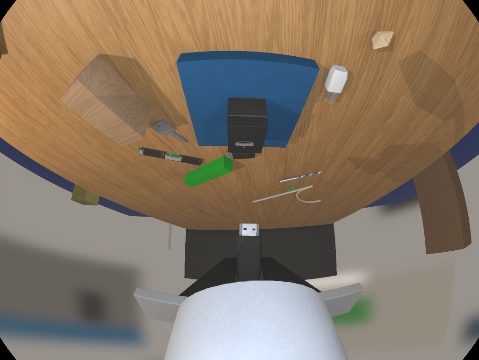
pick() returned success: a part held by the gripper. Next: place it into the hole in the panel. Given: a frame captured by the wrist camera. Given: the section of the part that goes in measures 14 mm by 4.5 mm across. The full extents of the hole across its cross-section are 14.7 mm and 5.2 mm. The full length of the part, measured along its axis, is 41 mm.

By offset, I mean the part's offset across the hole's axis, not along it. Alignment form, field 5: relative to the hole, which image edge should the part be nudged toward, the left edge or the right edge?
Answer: Left edge

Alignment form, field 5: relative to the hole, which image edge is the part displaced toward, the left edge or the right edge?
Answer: Right edge

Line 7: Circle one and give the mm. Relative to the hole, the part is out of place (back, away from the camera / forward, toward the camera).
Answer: Forward, toward the camera, 3.4 mm
